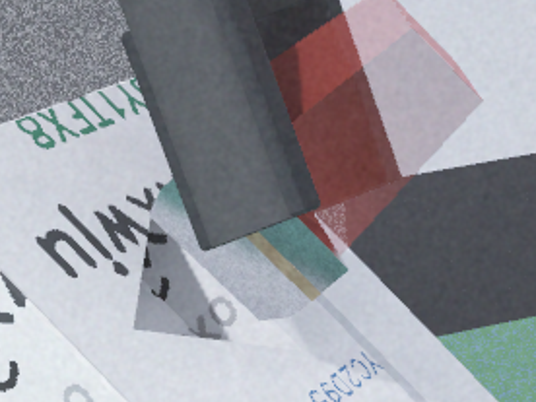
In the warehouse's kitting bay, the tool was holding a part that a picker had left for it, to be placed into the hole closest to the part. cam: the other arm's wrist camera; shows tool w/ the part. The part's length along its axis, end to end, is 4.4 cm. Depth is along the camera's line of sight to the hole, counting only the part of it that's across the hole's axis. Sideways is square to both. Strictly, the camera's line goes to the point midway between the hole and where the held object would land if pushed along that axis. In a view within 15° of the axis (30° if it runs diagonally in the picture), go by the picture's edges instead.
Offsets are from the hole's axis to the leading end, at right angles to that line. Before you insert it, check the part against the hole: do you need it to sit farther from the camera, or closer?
Farther
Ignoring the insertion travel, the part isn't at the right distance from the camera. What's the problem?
It's too close to the camera.
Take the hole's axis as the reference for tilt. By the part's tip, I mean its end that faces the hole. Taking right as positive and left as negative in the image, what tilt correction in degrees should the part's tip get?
10°
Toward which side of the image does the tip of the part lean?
Left
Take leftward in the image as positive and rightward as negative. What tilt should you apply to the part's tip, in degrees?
-10°
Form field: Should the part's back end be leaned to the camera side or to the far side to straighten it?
The back end should be leaned 17° to the camera side.
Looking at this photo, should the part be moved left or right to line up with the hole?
It should be moved right.
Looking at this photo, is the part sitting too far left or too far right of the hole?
It's sitting too far left.
